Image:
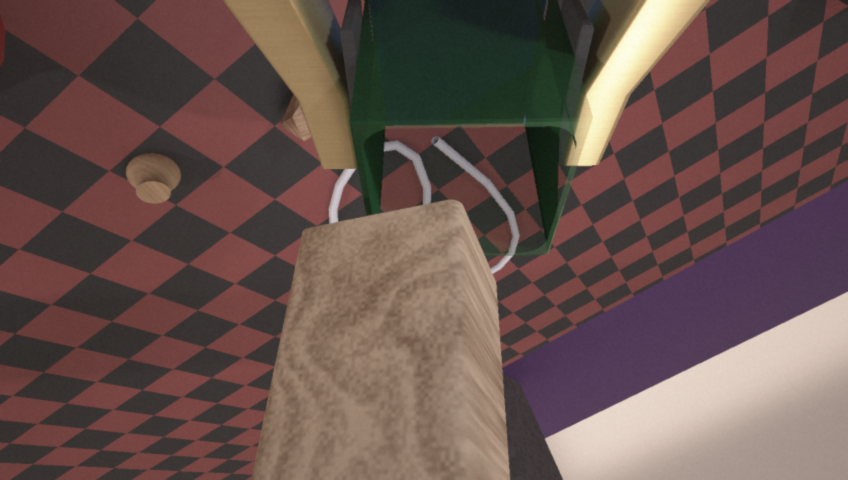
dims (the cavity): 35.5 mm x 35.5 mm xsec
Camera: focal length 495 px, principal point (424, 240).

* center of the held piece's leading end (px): (405, 258)
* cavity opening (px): (465, 200)
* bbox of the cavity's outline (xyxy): [358, 125, 583, 254]
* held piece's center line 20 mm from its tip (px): (400, 361)
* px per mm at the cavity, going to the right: 5.4
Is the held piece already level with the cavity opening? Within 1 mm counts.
no
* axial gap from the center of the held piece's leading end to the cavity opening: 9 mm
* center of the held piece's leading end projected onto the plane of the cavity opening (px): (406, 220)
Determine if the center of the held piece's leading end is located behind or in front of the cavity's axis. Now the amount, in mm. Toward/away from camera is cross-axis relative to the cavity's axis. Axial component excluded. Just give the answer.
6 mm behind
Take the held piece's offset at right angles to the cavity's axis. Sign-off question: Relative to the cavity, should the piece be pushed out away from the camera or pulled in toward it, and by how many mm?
In toward the camera, 6 mm
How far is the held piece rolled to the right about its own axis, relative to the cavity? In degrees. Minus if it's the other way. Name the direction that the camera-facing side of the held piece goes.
-17.9
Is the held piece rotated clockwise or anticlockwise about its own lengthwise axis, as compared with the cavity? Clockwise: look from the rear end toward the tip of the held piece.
anticlockwise
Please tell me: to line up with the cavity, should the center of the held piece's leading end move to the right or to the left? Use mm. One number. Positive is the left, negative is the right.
-11
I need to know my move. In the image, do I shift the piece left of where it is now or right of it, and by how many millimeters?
Right of it, 11 mm
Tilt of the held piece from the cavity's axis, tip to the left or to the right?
right
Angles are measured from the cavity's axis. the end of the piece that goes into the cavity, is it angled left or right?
right
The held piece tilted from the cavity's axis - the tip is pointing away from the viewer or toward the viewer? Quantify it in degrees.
0.1 deg toward
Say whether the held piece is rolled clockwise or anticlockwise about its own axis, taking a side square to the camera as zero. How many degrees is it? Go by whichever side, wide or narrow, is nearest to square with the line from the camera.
22.3 deg anticlockwise
